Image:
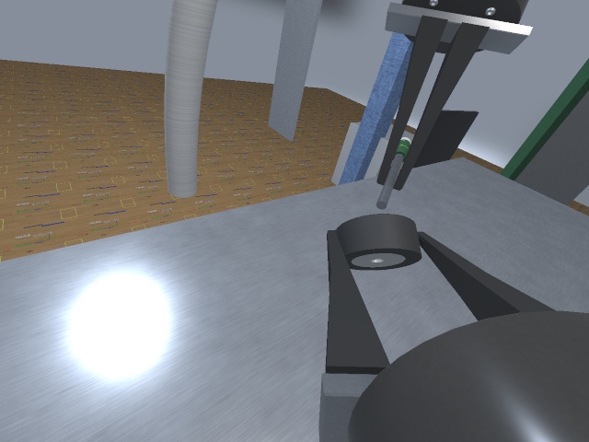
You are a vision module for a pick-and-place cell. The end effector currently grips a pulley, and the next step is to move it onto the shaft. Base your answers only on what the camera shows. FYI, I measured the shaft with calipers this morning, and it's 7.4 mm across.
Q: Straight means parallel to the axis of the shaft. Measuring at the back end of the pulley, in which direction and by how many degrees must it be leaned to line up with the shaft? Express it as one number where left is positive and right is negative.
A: +24°
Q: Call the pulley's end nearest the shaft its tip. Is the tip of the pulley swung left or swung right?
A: It's swung left.
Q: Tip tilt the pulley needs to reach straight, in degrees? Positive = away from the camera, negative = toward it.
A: +21°
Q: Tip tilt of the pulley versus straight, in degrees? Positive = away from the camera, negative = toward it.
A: -21°
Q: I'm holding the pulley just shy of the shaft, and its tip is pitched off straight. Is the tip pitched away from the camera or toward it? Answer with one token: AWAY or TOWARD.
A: TOWARD
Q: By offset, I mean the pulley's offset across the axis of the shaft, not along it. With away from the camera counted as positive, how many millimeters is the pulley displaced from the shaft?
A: 4 mm
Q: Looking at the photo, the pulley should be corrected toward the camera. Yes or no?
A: Yes
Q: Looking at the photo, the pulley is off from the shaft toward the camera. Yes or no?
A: No
